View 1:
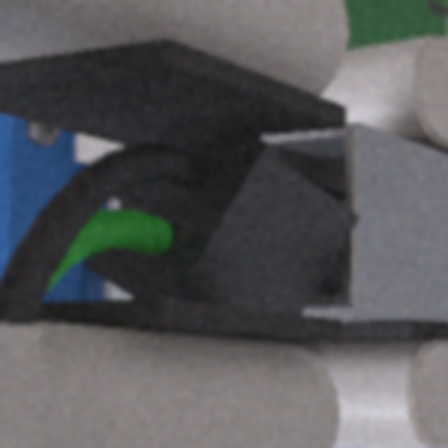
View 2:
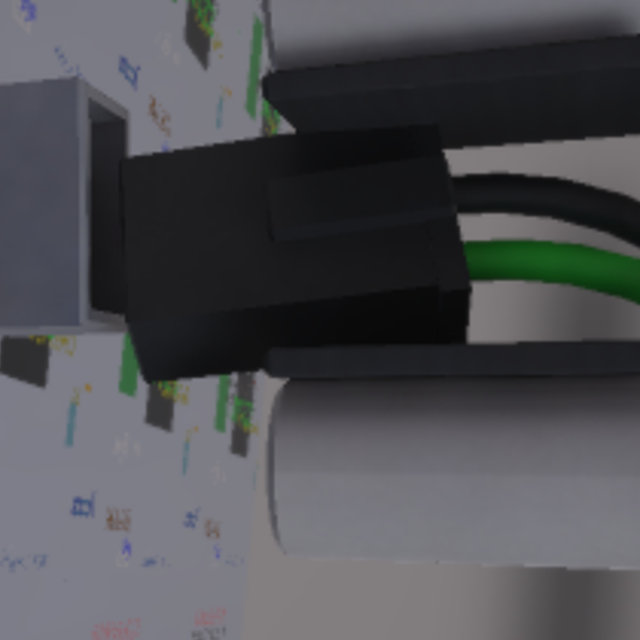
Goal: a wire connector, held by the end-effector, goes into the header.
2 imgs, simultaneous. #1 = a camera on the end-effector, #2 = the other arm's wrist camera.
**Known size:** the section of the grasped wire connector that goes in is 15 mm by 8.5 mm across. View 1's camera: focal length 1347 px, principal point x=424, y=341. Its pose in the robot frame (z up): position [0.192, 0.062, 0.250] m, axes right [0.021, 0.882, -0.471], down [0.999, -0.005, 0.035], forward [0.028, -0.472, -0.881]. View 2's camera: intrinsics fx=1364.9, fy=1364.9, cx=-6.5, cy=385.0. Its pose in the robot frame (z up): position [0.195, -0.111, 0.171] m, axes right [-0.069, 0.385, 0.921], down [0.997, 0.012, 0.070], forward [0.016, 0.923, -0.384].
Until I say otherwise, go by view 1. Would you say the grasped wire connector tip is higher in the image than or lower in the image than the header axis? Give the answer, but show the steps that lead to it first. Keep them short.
Tip at x=287, y=263, header at x=305, y=217
Gap along the axis ≈ 1.8 mm
Pushed straight in, it lands at x=298, y=265
Its miss has a component of 48.4 px down in the image
Scale that way ≈ 10.09 px/mm
Offset = 48.4 / 10.09 = 4.8 mm
=> lower

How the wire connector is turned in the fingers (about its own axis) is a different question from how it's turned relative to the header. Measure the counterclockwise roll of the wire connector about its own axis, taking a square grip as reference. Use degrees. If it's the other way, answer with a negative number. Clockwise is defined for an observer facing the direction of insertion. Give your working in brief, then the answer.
Across its tip, its midline runs from x=248, y=328 to x=327, y=197
Square in the fingers, that would run from x=282, y=338 to x=292, y=188
So it's rolled about 30° clockwise
=> -30

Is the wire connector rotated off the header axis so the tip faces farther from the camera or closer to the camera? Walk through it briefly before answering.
If it were straight, the wire connector would be seen about 35° from end-on
It's seen about 26° from end-on
Its rear end leans 35 - 26 = 9° closer to the camera, so its tip points farther from the camera
=> farther

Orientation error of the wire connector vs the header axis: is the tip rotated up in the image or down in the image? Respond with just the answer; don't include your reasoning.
down

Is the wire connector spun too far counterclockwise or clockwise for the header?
Clockwise
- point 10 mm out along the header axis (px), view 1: x=245, y=203
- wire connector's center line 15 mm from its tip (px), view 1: x=219, y=228
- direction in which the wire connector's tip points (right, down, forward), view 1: [0.30, 0.15, 0.94]
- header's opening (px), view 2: x=108, y=210
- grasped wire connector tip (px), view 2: x=130, y=270
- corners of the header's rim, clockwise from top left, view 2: x=88, y=96, x=125, y=120, x=127, y=316, x=90, y=308
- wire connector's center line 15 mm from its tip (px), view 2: x=333, y=244
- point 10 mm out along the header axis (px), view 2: x=238, y=202
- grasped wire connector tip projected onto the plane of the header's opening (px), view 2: x=106, y=272

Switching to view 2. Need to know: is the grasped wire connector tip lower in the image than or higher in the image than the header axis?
lower

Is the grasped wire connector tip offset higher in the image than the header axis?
no

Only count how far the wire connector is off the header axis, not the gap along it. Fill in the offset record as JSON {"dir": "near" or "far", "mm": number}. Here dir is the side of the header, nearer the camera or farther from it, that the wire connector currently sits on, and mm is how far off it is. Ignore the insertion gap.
{"dir": "near", "mm": 1.3}

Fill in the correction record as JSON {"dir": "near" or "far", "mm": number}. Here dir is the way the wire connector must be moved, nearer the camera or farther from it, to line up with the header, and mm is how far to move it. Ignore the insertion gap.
{"dir": "far", "mm": 1.3}
